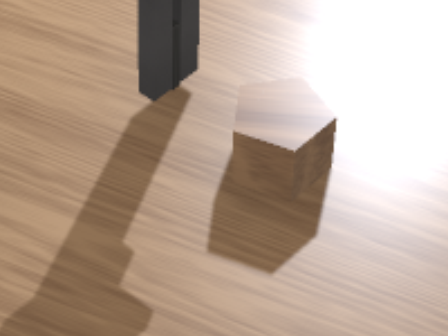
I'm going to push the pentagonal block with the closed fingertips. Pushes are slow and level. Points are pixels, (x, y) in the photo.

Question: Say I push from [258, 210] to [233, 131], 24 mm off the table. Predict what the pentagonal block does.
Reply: It slides, and turns clockwise by about 35° (seen from above).
